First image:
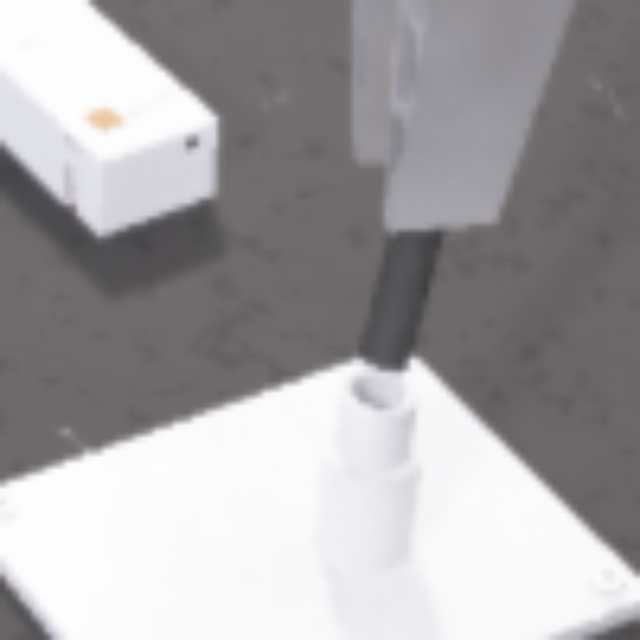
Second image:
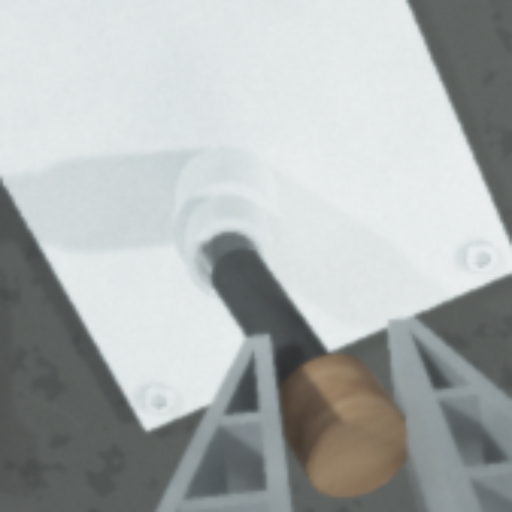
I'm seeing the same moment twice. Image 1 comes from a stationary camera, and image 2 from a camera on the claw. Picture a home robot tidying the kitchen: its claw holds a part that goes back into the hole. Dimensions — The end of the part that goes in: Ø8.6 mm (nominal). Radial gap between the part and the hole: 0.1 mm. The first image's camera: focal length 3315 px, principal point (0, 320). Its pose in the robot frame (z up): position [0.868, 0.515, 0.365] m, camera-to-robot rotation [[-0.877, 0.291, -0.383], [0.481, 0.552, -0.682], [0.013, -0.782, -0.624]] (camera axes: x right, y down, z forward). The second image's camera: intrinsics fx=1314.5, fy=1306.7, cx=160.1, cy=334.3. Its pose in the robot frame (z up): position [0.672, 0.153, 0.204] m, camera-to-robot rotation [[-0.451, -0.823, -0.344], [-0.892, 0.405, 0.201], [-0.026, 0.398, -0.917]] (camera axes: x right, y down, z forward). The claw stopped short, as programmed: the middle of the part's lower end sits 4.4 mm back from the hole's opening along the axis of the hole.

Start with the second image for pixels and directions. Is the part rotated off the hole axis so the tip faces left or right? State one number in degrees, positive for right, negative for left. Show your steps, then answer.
Tip at (237, 273)
30 mm back along its center line: (318, 391)
If it were straight, that would be at (243, 355)
The difference has a component of 73.2 px right
At about 7.74 px/mm, that's 73.2 / 7.74 = 9.5 mm
Its tail end leans asin(9.5 / 30) = 18° that way, so its tip points left
Answer: -18

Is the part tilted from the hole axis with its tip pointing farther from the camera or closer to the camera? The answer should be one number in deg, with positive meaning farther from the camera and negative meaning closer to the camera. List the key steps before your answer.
Tip at (237, 273)
30 mm back along its center line: (318, 391)
If it were straight, that would be at (243, 355)
The difference has a component of 48.4 px farther from the camera
At about 6.94 px/mm, that's 48.4 / 6.94 = 7.0 mm
Its tail end leans asin(7.0 / 30) = 13° that way, so its tip points closer to the camera
Answer: -13

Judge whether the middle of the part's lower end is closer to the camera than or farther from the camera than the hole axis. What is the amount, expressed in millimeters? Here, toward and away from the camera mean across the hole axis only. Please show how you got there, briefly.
The second image: tip at (237, 273), hole at (229, 260)
The first image: tip at (382, 362), hole at (379, 388)
Let g be the gap along the axis, d the offset away from the second image's camera, and s the offset to the right in the second image
s ≈ 1.1 mm
In the second image it looks 1.9 mm out along the axis: 0.35 g + 0.94 d - 0.01 s = 1.9
In the first image it looks 4.2 mm out along the axis: 0.77 g + 0.17 d + 0.61 s = 4.2
Solving: g = 4.5 mm, d = 0.4 mm
Answer: 0.4 mm farther
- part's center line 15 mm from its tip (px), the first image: (404, 277)
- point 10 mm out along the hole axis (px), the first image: (384, 340)
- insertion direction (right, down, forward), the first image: [-0.01, 0.78, 0.62]
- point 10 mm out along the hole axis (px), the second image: (231, 284)
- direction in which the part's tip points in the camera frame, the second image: [-0.31, -0.56, 0.77]
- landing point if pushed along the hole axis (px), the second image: (236, 262)
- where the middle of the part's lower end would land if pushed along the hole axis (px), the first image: (380, 383)
